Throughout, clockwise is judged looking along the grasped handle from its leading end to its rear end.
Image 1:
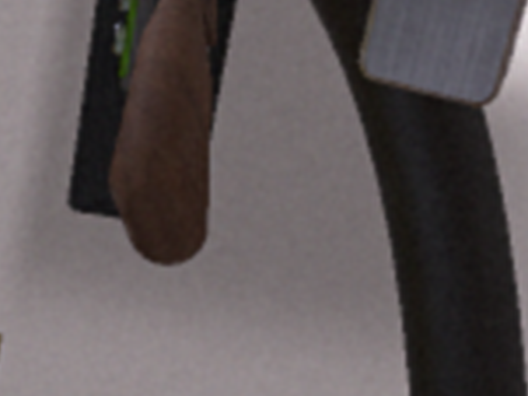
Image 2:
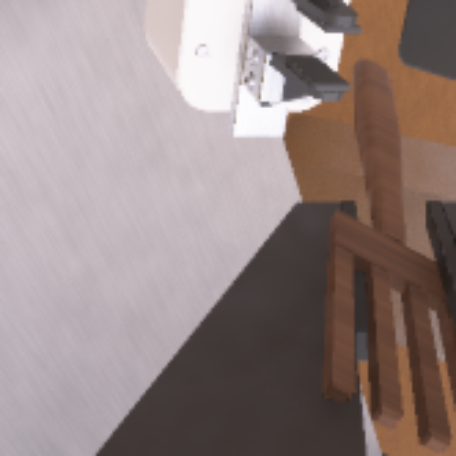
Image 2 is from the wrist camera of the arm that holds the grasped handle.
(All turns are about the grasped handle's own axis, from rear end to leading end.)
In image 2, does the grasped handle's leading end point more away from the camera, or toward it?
Away
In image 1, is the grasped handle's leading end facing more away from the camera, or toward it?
Toward
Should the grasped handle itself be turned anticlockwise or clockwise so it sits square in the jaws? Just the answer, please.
Clockwise
